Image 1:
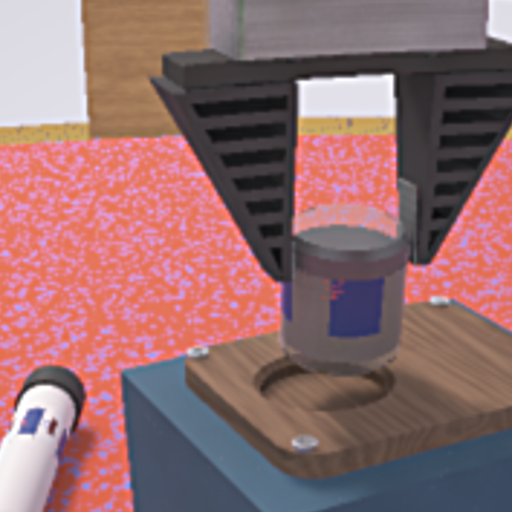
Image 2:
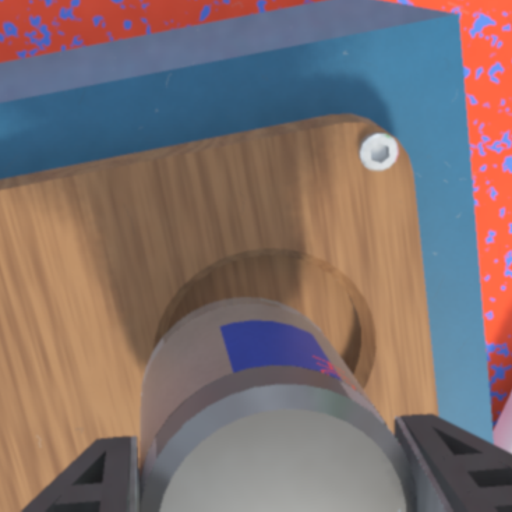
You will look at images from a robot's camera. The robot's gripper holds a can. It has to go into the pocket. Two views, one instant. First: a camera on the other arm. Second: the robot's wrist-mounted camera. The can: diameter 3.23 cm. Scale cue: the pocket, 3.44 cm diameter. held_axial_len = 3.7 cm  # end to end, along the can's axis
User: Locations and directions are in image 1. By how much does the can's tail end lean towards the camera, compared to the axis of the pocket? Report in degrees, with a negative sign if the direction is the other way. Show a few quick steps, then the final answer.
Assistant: If it were straight, the can would be seen about 67° from end-on
It's seen about 59° from end-on
Its tail end leans 67 - 59 = 8° nearer to the camera, so its leading end points further from the camera
=> 8
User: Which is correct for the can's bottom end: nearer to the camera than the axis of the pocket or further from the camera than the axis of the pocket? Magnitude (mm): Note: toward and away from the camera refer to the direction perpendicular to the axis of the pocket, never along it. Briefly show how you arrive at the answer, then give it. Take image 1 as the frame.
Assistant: Image 1: leading end at (339, 348), pocket at (324, 379)
Image 2: leading end at (241, 390), pocket at (265, 353)
Let g be the gap along the axis, d the offset away from image 1's camera, and s the offset to the right in image 1
s ≈ 4.1 mm
In image 1 it looks 8.5 mm out along the axis: 0.91 g + 0.42 d = 8.5
In image 2 it looks -5.5 mm across the axis (right is positive): -0.58 d - 0.81 s = -5.5
Solving: g = 7.6 mm, d = 3.8 mm
=> Further, 3.8 mm
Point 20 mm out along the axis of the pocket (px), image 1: (324, 311)
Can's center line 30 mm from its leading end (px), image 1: (345, 250)
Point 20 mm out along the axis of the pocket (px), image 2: (287, 423)
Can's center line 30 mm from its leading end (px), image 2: (273, 494)
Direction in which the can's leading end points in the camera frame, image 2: [-0.08, -0.14, 0.99]
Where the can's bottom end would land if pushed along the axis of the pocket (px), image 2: (236, 366)
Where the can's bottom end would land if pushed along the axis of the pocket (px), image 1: (339, 373)
